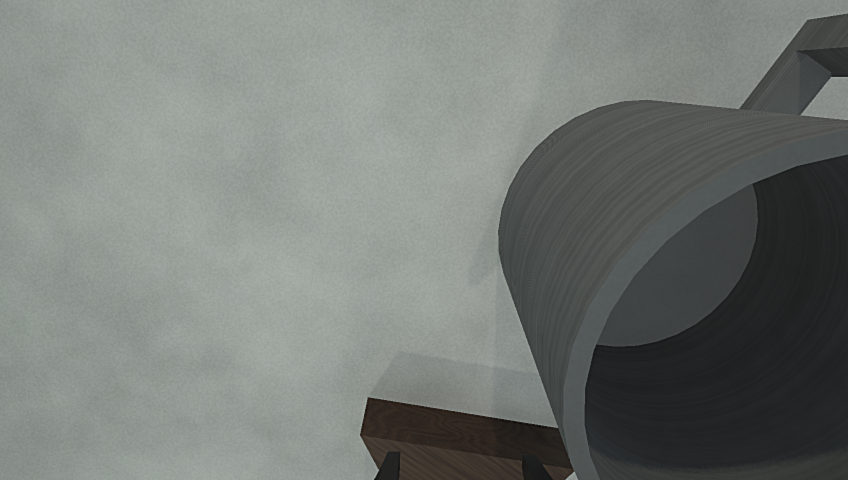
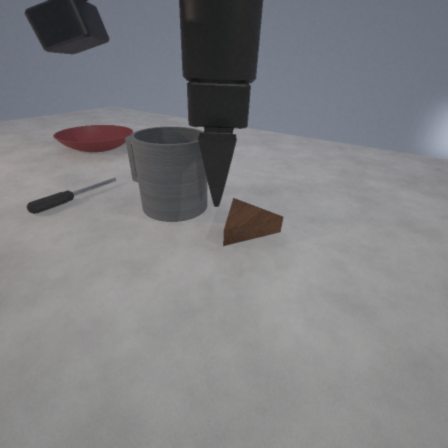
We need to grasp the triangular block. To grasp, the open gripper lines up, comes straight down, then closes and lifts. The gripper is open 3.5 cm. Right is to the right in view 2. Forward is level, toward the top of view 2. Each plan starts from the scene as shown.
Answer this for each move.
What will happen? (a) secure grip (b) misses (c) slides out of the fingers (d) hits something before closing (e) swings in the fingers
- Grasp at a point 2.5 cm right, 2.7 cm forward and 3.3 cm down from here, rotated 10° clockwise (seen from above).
d
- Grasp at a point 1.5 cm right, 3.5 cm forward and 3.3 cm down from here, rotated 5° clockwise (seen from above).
d
